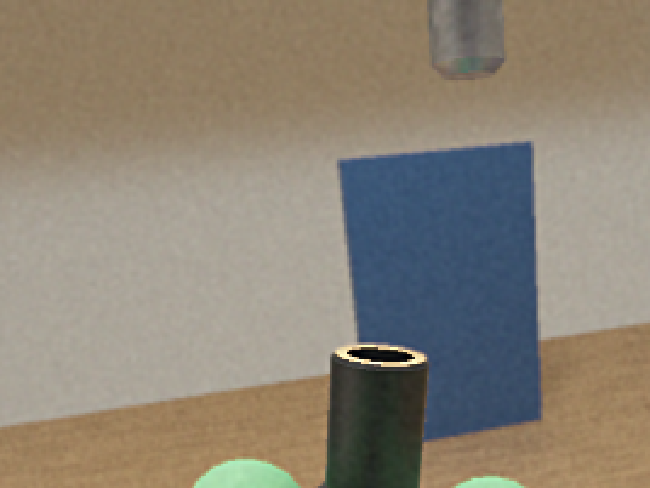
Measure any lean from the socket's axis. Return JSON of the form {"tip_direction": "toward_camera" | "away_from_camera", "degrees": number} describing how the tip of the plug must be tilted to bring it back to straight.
{"tip_direction": "away_from_camera", "degrees": 5}
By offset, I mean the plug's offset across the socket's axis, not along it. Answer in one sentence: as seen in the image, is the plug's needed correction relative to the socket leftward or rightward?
Its needed correction is leftward.
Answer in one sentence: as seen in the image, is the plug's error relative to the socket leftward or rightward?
Its error is rightward.
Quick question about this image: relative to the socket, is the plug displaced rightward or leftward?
It's displaced rightward.
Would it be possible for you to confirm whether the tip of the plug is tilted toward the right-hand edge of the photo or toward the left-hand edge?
It is tilted toward the right-hand edge.
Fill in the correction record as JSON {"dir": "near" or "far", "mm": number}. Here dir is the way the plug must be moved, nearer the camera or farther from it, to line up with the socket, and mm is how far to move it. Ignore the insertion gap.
{"dir": "far", "mm": 6.1}
